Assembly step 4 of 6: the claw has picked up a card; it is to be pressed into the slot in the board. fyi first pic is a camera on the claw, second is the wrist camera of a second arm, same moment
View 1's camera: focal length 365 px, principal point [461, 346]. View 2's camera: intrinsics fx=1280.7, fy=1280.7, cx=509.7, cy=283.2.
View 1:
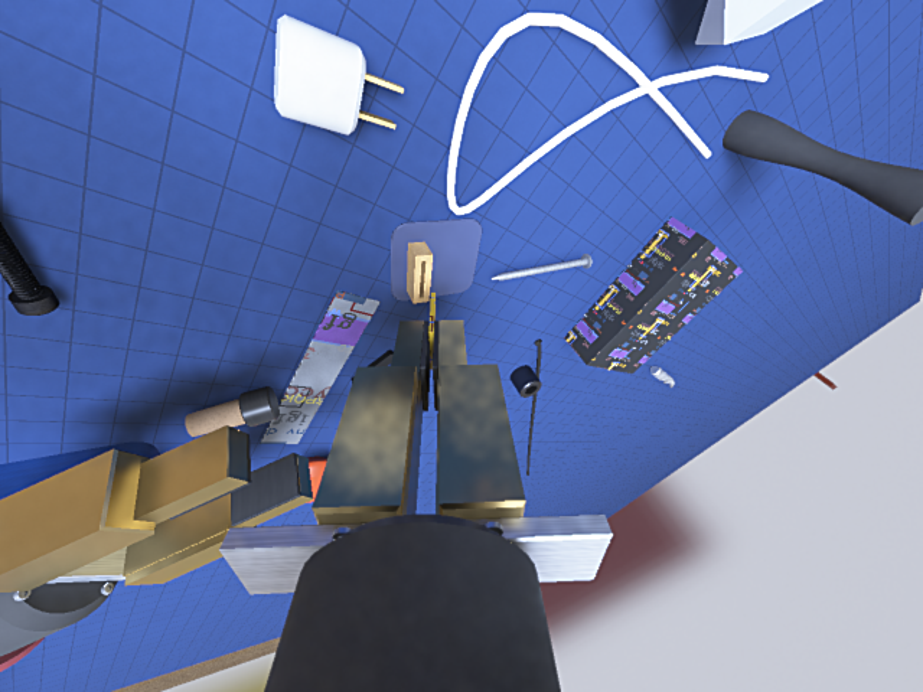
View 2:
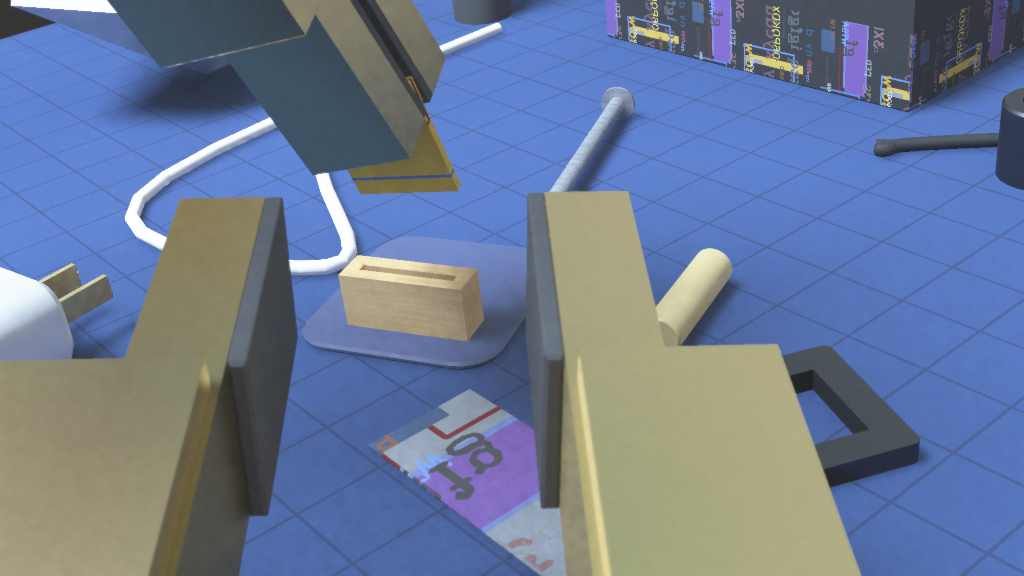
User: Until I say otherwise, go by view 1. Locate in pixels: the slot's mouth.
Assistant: [422, 280]
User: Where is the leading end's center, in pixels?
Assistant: [433, 311]
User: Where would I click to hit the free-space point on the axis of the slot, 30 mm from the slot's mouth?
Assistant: [441, 313]
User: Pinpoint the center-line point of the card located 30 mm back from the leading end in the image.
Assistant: [432, 349]
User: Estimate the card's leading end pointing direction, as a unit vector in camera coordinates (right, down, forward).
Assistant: [-0.03, -0.66, 0.75]
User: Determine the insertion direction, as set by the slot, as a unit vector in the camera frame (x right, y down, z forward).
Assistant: [-0.38, -0.68, 0.62]
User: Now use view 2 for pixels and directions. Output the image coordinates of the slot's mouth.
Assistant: [407, 272]
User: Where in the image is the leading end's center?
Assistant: [410, 189]
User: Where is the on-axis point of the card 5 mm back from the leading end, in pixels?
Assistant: [402, 174]
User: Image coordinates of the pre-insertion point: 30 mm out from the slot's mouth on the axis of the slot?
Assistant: [388, 154]
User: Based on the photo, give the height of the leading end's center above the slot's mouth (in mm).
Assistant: 22.1 mm
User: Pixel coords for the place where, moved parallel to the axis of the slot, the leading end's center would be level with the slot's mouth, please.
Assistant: [423, 276]
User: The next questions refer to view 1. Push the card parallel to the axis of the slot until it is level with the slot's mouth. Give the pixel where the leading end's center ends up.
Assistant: [420, 287]
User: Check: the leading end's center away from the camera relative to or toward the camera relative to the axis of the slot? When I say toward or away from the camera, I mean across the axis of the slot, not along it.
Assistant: away
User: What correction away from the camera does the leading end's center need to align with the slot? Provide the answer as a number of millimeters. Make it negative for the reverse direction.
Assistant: -3.8
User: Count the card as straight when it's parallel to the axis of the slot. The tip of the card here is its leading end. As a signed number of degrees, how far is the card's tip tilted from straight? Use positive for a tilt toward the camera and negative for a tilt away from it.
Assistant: -12.9°
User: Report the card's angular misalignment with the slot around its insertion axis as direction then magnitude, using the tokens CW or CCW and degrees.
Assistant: CCW 4.9
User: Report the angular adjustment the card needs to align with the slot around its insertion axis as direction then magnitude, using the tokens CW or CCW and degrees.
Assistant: CW 4.9
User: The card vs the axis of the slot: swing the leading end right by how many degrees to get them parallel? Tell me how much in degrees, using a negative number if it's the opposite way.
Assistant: -17.3
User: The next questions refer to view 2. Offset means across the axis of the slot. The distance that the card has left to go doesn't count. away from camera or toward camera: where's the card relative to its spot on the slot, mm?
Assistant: toward camera, 3.2 mm
